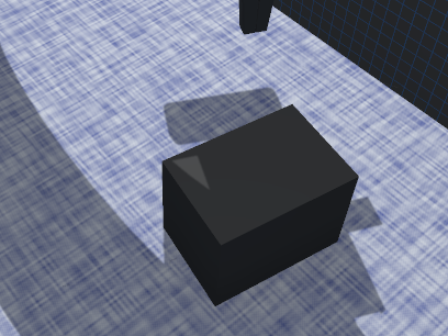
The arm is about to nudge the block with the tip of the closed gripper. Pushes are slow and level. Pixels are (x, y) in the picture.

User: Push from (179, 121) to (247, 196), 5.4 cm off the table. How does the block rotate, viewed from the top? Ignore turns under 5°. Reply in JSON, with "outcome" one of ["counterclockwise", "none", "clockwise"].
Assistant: {"outcome": "counterclockwise"}
